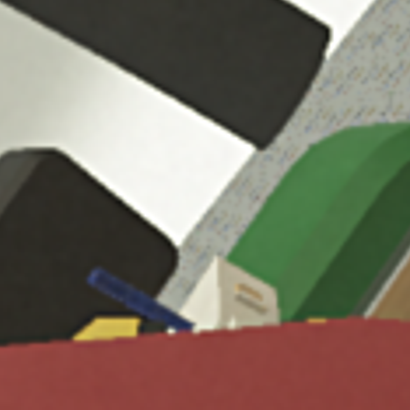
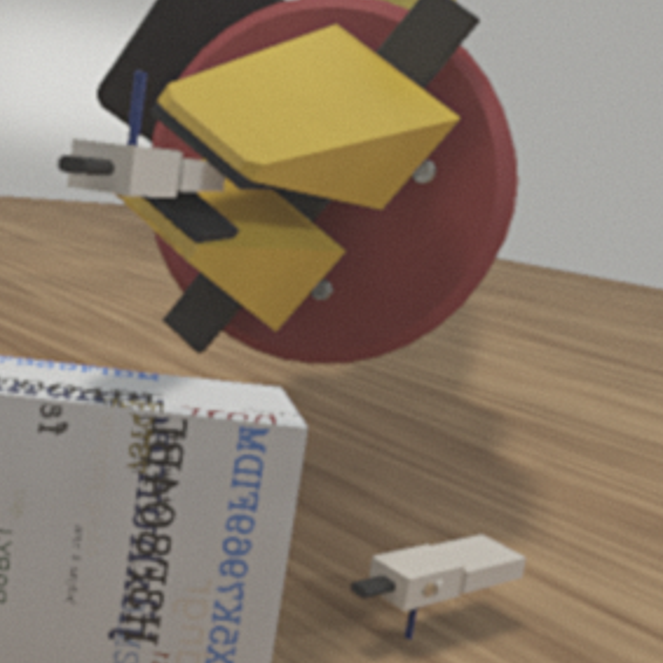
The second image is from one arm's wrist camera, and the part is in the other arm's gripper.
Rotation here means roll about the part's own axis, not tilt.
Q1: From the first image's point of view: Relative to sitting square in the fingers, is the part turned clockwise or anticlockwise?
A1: clockwise
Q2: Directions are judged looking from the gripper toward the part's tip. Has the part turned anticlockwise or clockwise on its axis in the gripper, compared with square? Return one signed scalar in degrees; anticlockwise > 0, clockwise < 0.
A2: -31
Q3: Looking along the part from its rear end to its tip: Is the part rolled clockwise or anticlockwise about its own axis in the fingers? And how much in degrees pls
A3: clockwise, 31°
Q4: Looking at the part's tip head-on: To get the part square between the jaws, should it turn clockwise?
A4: yes
